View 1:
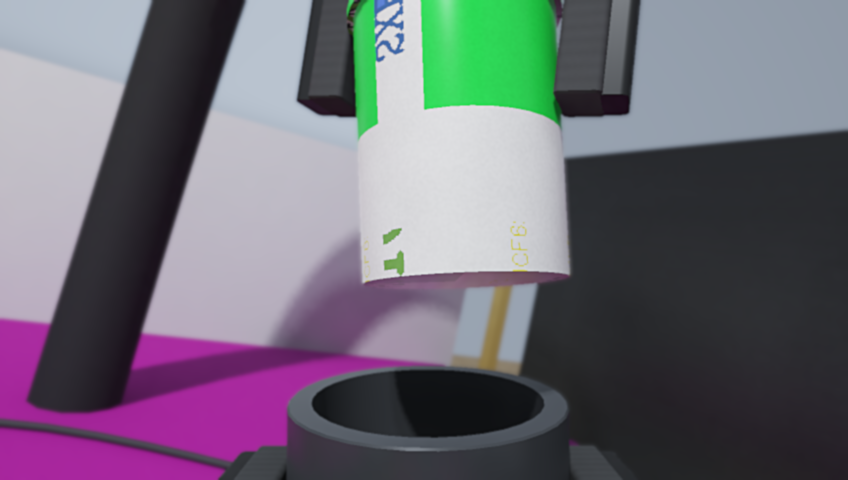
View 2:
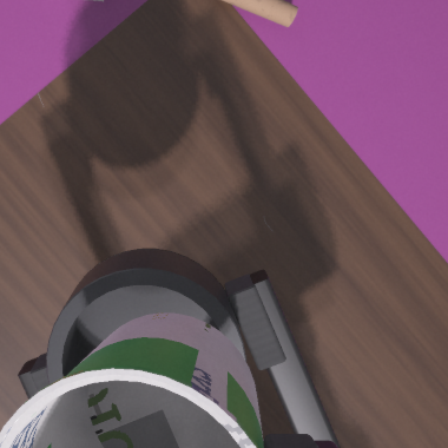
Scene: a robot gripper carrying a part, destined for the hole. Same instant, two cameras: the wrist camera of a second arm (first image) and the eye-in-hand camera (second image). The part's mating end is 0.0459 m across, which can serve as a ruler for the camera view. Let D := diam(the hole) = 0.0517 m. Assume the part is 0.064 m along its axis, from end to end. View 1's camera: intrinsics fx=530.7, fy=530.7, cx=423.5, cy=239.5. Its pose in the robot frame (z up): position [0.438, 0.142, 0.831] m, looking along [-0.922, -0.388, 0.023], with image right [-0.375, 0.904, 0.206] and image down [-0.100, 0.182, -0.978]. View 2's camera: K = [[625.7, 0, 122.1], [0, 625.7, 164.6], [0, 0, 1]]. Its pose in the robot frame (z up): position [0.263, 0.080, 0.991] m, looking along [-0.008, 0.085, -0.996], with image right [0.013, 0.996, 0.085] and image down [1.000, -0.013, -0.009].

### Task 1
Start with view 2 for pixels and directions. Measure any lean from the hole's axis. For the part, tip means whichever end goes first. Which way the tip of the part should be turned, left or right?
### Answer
It should be turned to the left.
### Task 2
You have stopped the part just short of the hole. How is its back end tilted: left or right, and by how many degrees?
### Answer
Left, 5.8°
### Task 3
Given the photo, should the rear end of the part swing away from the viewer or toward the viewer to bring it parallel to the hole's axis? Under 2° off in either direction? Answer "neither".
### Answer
away
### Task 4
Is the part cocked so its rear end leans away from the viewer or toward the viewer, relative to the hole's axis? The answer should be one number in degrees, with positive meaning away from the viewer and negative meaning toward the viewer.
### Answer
-6.8
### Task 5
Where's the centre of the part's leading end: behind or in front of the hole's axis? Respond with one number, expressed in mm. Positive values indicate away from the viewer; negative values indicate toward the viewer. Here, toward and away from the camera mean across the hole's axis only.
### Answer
-3.1
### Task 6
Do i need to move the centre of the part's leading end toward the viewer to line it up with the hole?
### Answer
no
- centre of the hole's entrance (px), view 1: [427, 396]
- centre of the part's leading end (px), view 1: [464, 281]
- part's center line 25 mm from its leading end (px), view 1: [460, 174]
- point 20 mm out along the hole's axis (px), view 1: [427, 307]
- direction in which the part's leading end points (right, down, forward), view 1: [0.03, 0.99, -0.16]
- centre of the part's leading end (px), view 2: [169, 400]
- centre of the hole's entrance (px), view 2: [144, 367]
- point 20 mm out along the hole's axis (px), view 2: [140, 396]
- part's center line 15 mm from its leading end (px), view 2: [161, 420]
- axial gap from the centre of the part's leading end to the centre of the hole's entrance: 26.0 mm
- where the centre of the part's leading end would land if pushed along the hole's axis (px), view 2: [171, 361]
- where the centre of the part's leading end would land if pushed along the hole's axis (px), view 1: [465, 397]
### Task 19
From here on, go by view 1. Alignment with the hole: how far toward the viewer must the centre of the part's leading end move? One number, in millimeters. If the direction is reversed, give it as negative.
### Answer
-0.7
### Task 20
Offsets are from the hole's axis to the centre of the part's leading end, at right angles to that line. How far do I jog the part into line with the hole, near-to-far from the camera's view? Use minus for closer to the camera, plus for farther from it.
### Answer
+0.7 mm
